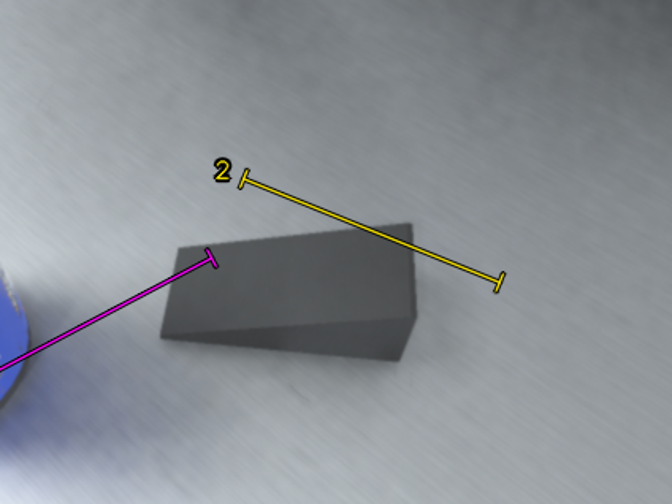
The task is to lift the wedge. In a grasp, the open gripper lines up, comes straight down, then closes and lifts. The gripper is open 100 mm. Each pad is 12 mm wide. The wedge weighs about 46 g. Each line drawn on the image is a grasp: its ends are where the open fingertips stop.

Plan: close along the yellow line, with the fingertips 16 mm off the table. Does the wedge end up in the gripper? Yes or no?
No
